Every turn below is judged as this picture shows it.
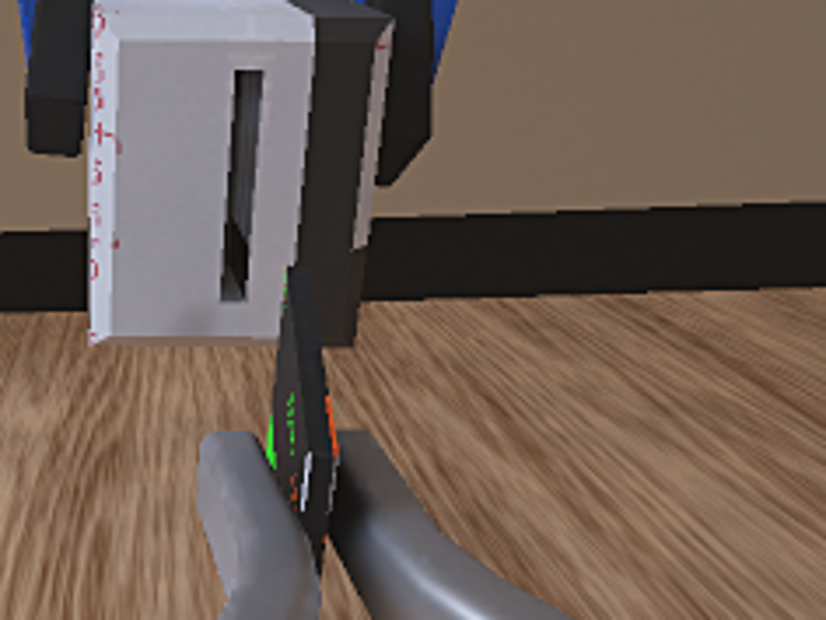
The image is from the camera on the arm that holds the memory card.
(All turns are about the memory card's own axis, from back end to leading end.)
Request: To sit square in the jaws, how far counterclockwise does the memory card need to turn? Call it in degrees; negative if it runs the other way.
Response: -1
